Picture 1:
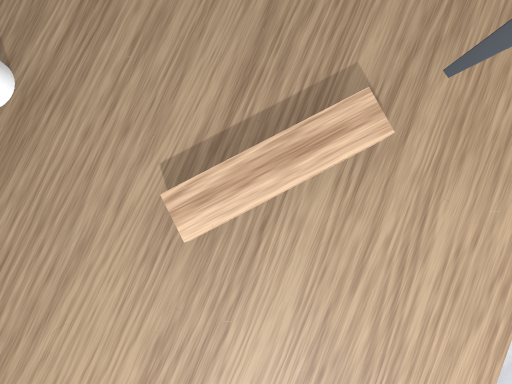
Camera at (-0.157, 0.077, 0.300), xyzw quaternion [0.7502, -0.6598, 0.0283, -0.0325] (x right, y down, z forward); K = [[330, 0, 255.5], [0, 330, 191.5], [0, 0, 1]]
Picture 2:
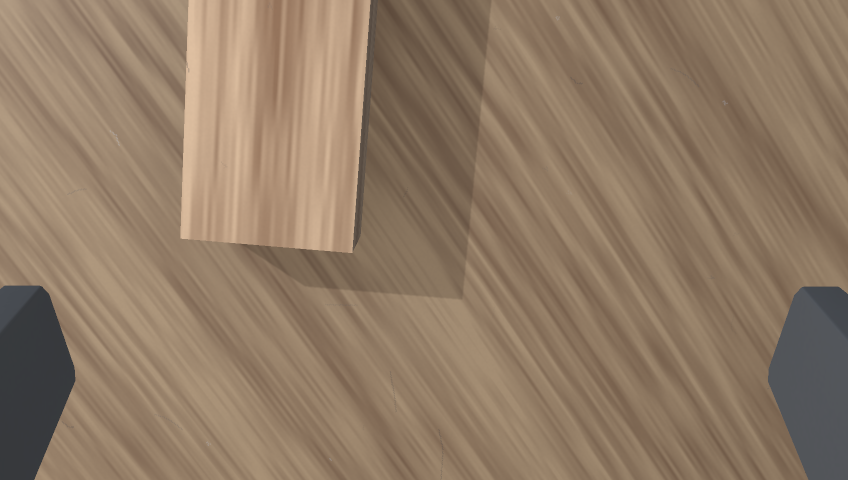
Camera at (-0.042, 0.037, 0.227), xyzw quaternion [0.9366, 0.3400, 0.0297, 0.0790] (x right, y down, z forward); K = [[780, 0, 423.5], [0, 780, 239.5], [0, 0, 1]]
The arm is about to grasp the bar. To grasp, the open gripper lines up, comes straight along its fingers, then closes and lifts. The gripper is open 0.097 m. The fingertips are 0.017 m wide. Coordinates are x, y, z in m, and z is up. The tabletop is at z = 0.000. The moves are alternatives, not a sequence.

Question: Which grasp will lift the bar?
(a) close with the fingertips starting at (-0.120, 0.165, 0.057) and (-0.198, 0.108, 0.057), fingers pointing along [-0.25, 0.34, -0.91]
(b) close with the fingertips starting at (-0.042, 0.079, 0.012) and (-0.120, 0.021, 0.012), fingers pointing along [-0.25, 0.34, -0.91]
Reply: (b)
